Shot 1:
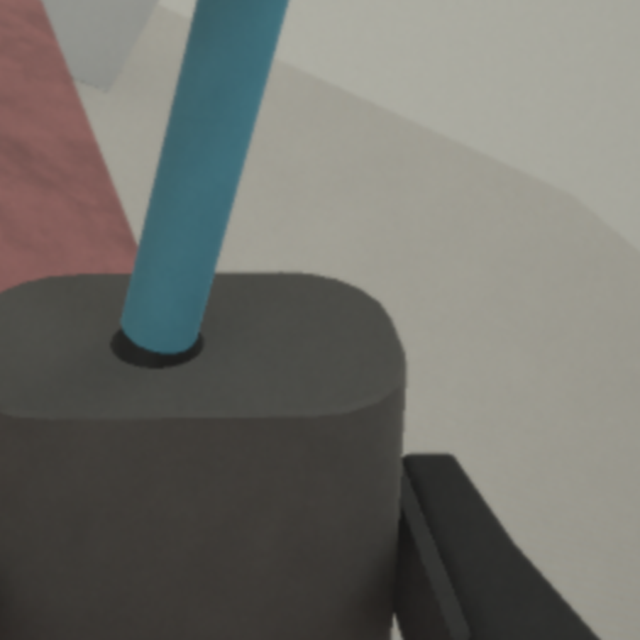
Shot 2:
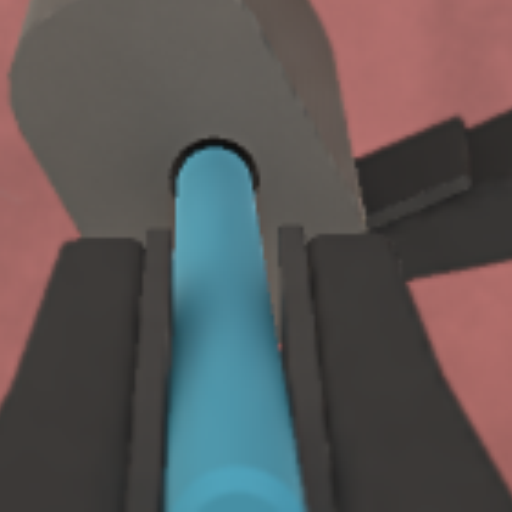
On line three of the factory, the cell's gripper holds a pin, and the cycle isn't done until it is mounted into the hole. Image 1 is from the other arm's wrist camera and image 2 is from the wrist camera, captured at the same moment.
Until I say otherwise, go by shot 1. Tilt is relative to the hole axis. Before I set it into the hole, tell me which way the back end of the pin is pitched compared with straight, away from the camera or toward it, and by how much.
Toward the camera by 8°
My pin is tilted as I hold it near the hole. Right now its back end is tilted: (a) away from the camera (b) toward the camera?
b
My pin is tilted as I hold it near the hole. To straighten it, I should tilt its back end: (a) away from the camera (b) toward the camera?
a
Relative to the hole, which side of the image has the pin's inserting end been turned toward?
Left
